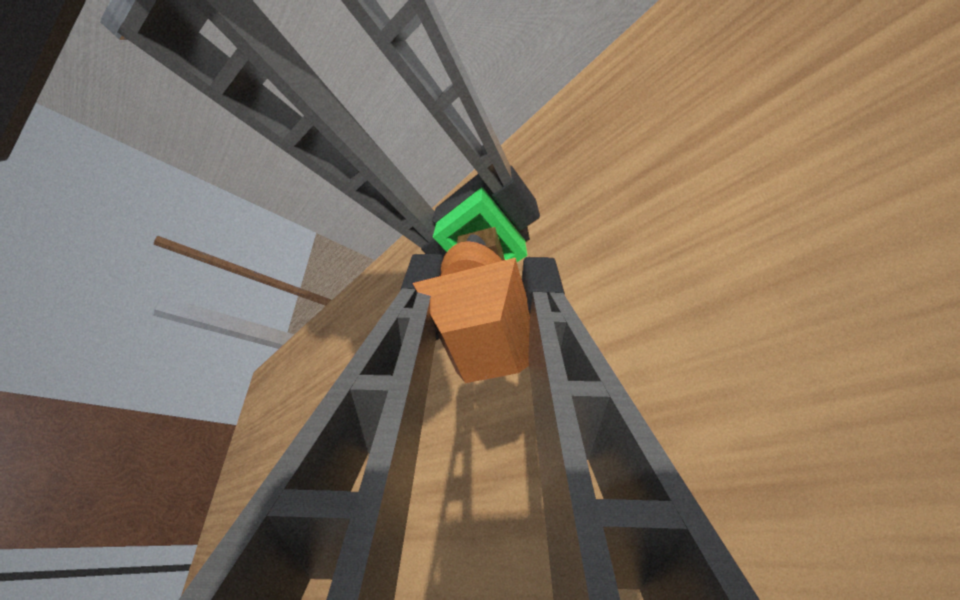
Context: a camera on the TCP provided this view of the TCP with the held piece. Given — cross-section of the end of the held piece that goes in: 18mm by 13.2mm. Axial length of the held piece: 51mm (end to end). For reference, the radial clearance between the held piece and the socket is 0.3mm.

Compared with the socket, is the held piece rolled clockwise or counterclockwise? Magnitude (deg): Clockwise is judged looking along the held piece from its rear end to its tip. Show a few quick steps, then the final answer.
Across its tip, its midline runs from (467, 257) to (501, 248)
Matched to the socket, that would run from (470, 262) to (498, 243)
So it's rolled about 22° clockwise
Answer: clockwise, 22°

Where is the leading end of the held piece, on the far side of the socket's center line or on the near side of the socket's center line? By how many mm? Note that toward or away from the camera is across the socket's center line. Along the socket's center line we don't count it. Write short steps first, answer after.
Tip at (484, 252), socket at (480, 246)
Gap along the axis ≈ 2.3 mm
Pushed straight in, it lands at (484, 249)
Its miss has a component of 3.2 px to the far side
Scale that way ≈ 2.47 px/mm
Offset = 3.2 / 2.47 = 1.3 mm
Answer: far side, 1.3 mm

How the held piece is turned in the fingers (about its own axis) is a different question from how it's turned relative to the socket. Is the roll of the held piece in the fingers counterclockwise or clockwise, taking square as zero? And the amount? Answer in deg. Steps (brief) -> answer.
Across its tip, its midline runs from (467, 257) to (501, 248)
Square in the fingers, that would run from (466, 252) to (501, 253)
So it's rolled about 18° counterclockwise
Answer: counterclockwise, 18°

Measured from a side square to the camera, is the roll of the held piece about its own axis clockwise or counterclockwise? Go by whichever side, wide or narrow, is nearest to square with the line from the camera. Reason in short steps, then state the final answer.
Across its tip, its midline runs from (467, 257) to (501, 248)
Square to the camera, that would run from (466, 252) to (501, 253)
So it's rolled about 18° counterclockwise
Answer: counterclockwise

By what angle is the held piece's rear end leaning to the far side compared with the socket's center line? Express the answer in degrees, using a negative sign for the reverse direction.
0

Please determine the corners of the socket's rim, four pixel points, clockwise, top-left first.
(449, 238), (479, 216), (511, 254), (482, 274)

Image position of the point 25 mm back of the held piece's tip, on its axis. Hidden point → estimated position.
(483, 293)

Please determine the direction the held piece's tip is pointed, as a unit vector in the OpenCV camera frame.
[0.02, -0.59, 0.81]

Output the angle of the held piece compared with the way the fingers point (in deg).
0°

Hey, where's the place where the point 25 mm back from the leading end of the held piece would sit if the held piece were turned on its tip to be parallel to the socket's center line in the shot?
(483, 293)
